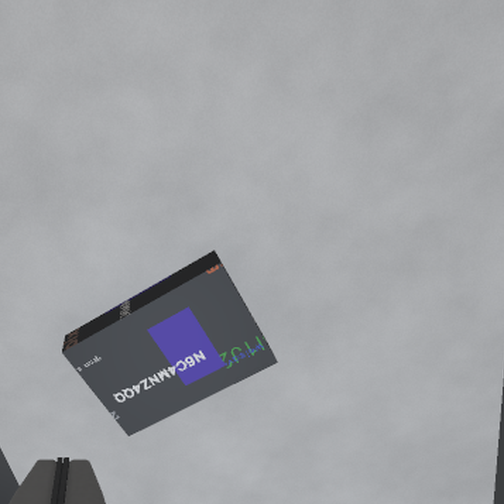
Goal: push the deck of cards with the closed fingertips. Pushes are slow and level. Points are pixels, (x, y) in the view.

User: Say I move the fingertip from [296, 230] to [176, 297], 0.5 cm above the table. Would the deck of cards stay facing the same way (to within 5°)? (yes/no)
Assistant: no
